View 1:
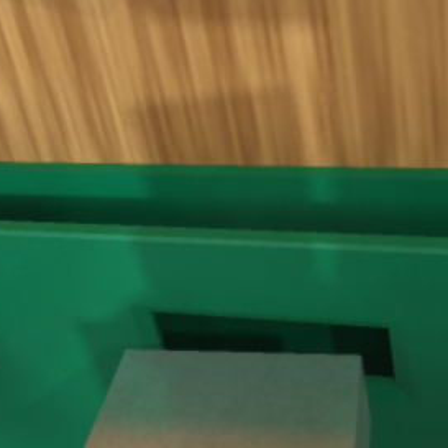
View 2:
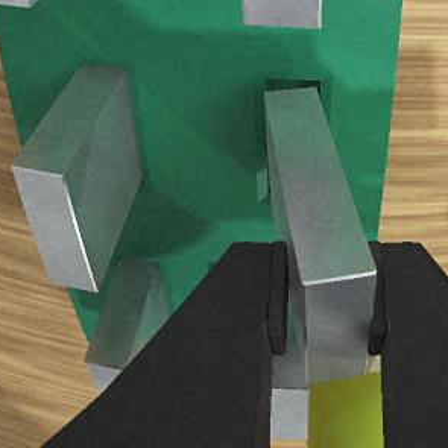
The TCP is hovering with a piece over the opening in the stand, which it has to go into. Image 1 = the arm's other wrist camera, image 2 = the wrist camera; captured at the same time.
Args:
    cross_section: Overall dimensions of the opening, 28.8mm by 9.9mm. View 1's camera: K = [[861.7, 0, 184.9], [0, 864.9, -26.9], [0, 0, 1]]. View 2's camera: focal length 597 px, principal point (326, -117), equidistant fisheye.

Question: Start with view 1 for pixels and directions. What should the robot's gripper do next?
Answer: Swing the piece's rear end 11° to the far side, pivoting on its leading end. Shift the piece 2.1 mm right. Then guide it straight in.
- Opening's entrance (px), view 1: (269, 354)
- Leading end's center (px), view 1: (245, 381)
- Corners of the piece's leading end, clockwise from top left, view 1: (126, 347), (361, 353), (370, 418), (140, 407)
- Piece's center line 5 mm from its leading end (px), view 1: (237, 415)
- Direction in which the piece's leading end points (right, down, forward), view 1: [0.24, -0.31, 0.92]
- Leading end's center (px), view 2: (291, 148)
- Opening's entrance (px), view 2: (292, 144)
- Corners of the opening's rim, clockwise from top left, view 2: (265, 81), (320, 83), (316, 199), (267, 197)
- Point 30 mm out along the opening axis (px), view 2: (282, 262)
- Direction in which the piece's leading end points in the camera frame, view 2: [-0.19, -0.26, 0.95]
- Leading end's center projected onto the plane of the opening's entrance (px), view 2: (292, 135)
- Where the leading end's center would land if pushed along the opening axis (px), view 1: (251, 352)
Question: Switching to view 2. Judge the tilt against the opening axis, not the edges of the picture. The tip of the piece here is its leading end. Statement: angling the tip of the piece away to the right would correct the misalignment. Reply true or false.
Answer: true
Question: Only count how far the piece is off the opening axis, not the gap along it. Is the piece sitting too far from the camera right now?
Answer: No
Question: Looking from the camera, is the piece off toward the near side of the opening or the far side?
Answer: Near side
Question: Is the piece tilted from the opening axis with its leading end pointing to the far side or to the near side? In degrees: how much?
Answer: Near side, 1°
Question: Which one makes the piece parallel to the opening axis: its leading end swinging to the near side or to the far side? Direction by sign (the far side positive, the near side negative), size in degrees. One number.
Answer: 1
